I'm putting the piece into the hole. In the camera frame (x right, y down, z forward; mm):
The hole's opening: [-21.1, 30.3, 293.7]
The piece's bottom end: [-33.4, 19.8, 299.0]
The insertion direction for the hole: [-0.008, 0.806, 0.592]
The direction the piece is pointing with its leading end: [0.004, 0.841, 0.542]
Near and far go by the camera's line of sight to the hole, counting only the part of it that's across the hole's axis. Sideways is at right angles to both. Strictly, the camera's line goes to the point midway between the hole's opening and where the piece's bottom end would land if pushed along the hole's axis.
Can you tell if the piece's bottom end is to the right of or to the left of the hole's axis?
Left
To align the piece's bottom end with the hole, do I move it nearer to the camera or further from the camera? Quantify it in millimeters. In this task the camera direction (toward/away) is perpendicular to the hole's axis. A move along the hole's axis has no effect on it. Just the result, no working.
11.8 mm nearer
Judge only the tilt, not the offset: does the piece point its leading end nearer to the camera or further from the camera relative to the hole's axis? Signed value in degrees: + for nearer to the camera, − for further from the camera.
3.5
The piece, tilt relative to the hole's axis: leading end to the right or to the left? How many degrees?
0.3 degrees right
